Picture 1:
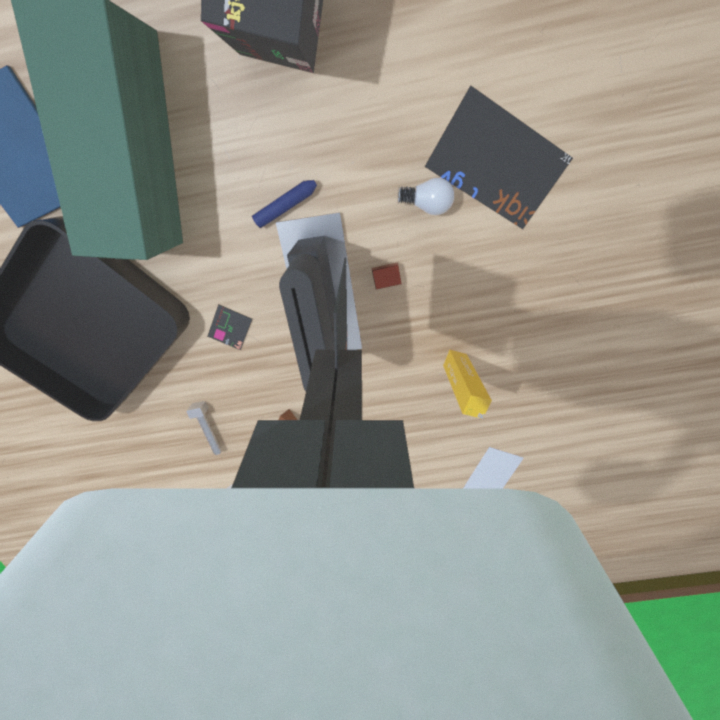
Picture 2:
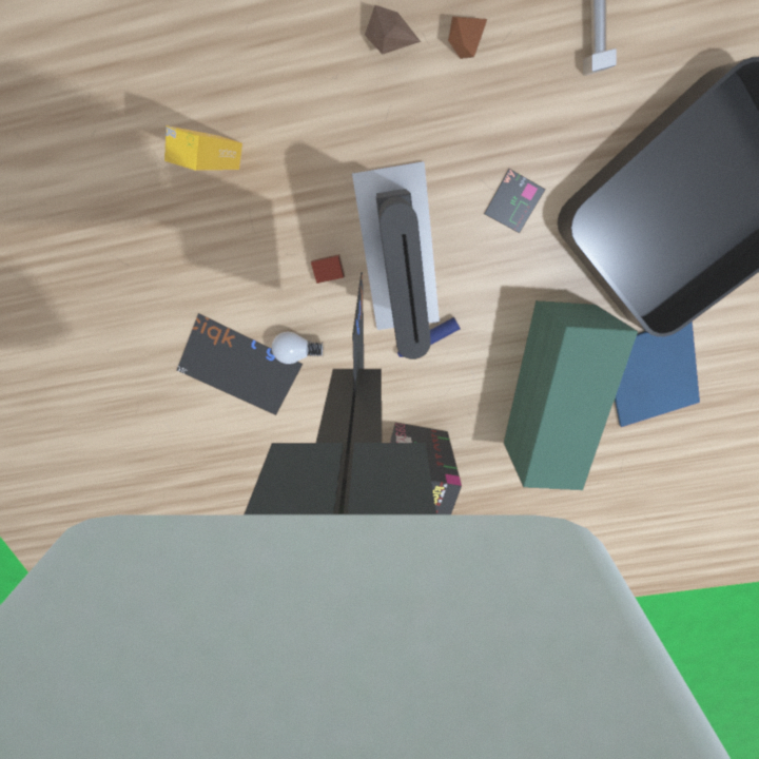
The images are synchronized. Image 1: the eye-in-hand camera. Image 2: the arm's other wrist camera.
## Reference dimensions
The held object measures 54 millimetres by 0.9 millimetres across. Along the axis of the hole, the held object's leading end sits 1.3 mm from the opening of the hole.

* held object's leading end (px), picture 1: (346, 307)
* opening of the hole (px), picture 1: (303, 335)
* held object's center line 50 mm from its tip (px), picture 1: (341, 344)
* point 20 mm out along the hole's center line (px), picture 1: (299, 350)
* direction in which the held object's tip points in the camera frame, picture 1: [0.01, -0.43, 0.90]
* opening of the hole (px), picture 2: (410, 291)
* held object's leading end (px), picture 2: (362, 324)
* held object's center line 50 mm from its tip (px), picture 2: (359, 365)
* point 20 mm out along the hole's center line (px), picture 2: (413, 302)
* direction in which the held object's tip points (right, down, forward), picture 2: [-0.01, -0.45, 0.89]
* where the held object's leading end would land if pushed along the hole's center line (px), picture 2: (362, 323)
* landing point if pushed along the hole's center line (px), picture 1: (346, 306)
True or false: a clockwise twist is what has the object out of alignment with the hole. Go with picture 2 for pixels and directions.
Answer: True
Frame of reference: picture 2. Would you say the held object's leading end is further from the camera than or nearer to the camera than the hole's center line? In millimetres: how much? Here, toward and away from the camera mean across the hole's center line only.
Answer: further, 16 mm
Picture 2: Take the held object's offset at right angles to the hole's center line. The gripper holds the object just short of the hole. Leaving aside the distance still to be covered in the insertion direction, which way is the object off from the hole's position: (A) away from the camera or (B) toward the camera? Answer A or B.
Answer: A
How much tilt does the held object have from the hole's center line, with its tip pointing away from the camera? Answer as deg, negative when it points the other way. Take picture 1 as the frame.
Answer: 0
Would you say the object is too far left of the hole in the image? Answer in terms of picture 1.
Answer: No
